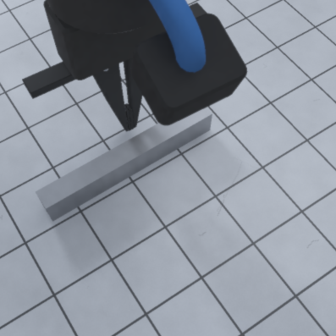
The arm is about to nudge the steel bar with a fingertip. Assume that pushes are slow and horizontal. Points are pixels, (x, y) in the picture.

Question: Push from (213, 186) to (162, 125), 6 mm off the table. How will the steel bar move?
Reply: It slides, and turns counterclockwise by about 20° (seen from above).
